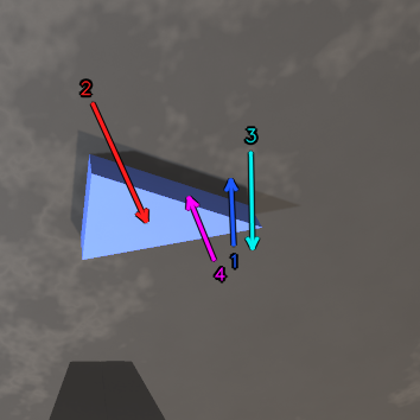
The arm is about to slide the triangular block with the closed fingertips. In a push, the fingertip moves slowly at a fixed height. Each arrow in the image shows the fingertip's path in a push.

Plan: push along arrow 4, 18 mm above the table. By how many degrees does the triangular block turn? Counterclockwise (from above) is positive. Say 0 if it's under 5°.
31
